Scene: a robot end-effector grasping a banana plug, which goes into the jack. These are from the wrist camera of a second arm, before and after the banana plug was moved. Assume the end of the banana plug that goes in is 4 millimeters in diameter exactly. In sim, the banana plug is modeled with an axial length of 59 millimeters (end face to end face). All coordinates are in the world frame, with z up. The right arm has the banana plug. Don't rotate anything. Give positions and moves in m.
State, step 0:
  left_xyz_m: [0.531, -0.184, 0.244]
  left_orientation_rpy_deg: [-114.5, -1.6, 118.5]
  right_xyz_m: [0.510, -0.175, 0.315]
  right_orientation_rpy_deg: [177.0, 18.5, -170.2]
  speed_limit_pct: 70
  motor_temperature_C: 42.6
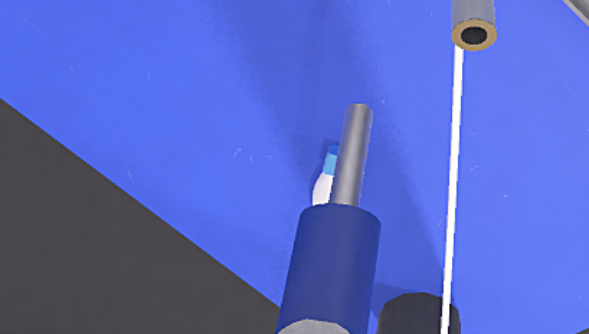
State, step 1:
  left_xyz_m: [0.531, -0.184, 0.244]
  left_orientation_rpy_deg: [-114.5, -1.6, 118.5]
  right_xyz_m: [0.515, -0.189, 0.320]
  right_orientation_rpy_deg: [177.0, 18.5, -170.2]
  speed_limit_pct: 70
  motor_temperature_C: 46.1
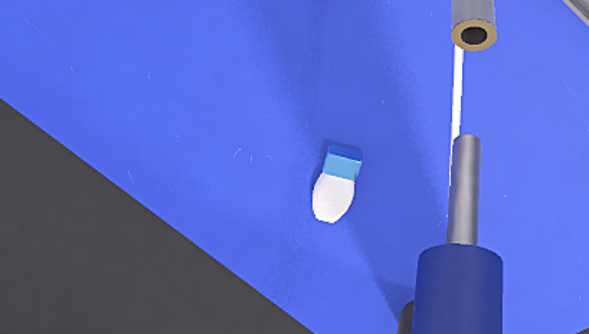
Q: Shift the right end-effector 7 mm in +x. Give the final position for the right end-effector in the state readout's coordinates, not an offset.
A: [0.522, -0.189, 0.320]
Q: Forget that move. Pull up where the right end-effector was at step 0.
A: [0.510, -0.175, 0.315]
